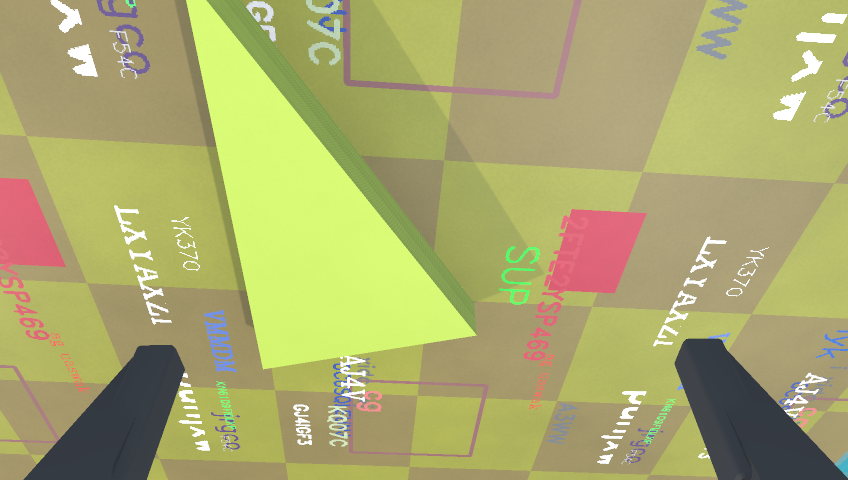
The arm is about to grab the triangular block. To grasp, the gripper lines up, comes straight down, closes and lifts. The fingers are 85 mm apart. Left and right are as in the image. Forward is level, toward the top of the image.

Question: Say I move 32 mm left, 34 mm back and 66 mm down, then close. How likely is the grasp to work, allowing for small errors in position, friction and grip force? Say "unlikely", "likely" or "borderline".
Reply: likely
